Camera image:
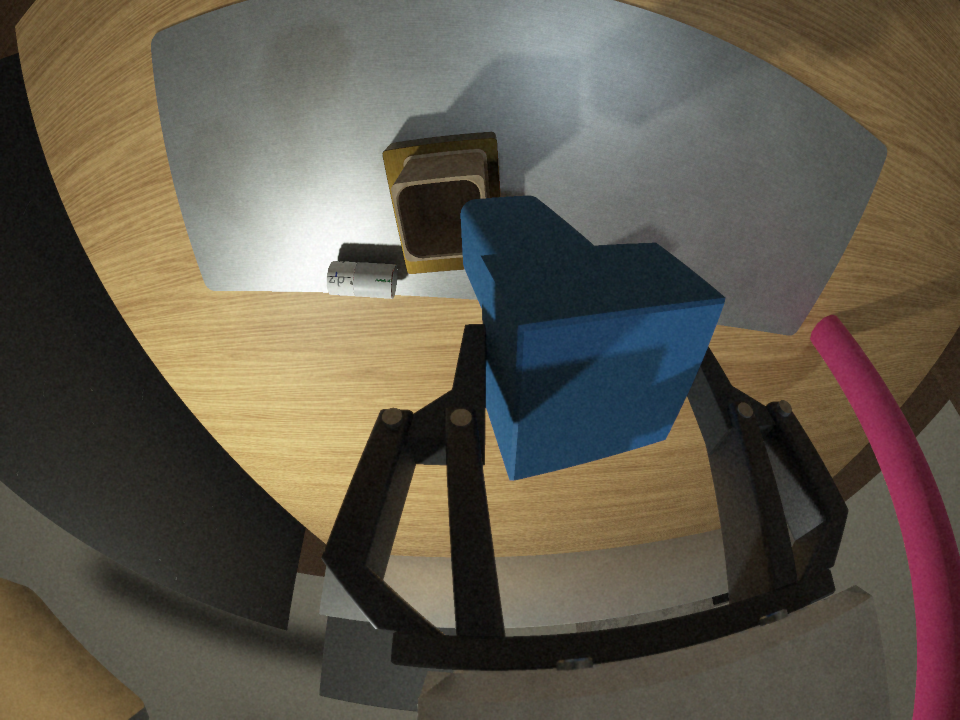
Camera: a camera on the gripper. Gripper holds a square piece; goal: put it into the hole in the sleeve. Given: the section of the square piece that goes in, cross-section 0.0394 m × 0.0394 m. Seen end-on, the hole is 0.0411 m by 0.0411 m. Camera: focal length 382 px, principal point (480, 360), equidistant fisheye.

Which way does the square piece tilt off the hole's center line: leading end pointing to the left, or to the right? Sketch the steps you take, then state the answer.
Leading end at (501, 234)
50 mm back along its center line: (537, 283)
If it were straight, that would be at (507, 294)
The difference has a component of 28.3 px to the right
At about 2.63 px/mm, that's 28.3 / 2.63 = 10.8 mm
Its tail end leans asin(10.8 / 50) = 12° that way, so its leading end points to the left
Final answer: left
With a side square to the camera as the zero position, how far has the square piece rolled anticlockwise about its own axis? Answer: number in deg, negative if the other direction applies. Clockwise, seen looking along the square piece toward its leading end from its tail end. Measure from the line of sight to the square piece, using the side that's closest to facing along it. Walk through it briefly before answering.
Across its leading end, its midline runs from (463, 238) to (537, 231)
Square to the camera, that would run from (471, 257) to (532, 212)
So it's rolled about 34° clockwise
Final answer: -34
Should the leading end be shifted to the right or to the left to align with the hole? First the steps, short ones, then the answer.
Leading end at (501, 234), hole at (441, 220)
Gap along the axis ≈ 12.9 mm
Pushed straight in, it lands at (500, 223)
Its miss has a component of 58.8 px to the right
Scale that way ≈ 1.97 px/mm
Offset = 58.8 / 1.97 = 29.8 mm
Final answer: left
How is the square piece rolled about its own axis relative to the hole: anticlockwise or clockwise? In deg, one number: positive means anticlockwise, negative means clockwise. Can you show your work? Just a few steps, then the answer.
Across its leading end, its midline runs from (463, 238) to (537, 231)
Matched to the hole, that would run from (464, 241) to (537, 229)
So it's rolled about 4° clockwise
Final answer: -4
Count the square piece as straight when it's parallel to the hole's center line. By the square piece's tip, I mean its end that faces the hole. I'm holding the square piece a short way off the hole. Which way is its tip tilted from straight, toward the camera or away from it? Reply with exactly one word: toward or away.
away
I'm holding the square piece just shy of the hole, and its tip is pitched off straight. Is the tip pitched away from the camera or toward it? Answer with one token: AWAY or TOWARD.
AWAY
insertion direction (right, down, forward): [0.00, -0.71, 0.71]
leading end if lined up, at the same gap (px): (439, 231)
